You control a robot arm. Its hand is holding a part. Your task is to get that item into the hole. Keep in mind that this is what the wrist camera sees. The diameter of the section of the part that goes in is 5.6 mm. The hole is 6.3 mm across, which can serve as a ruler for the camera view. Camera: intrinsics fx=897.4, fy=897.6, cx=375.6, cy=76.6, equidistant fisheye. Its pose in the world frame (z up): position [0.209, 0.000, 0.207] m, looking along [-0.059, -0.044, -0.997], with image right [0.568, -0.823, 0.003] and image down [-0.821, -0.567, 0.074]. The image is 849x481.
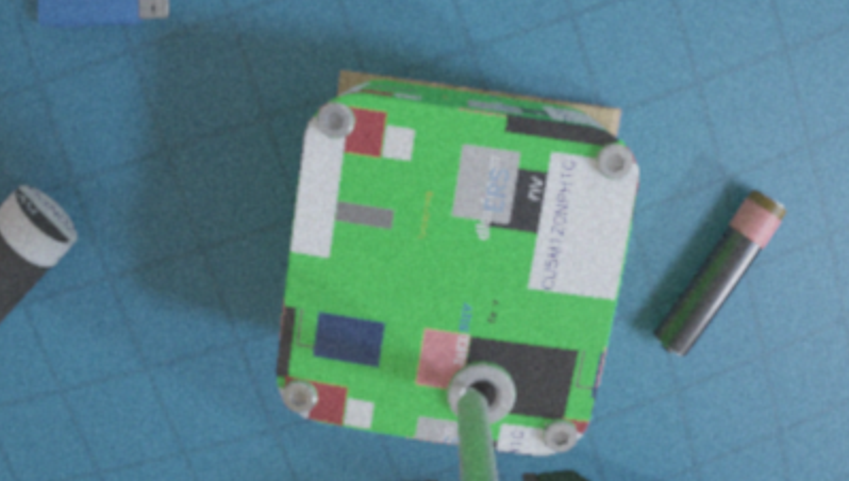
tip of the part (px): x=470, y=389
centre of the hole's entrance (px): x=481, y=396
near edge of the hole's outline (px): x=480, y=381
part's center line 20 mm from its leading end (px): x=474, y=431
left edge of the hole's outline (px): x=464, y=396
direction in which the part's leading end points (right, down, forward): [0.07, -0.03, 1.00]
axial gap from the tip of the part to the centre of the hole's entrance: 0.2 mm
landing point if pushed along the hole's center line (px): x=470, y=389

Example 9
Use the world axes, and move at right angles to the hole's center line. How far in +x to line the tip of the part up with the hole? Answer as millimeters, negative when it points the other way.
-0.1

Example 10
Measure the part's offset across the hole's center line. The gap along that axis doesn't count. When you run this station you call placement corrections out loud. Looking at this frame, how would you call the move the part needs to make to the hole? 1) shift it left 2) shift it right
2

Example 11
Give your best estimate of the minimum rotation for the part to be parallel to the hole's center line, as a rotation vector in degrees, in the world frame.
[-1, -3, 0]

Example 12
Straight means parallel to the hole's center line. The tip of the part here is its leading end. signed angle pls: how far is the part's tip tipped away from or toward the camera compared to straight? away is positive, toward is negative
+2°

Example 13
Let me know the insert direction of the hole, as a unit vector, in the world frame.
[0.05, -0.09, -0.99]

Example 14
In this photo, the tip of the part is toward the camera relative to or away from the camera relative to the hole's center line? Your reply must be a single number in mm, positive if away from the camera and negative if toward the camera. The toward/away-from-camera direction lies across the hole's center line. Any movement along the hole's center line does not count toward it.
-1.6

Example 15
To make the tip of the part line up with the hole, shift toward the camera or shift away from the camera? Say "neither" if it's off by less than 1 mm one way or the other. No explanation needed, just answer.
away
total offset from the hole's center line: 2.6 mm
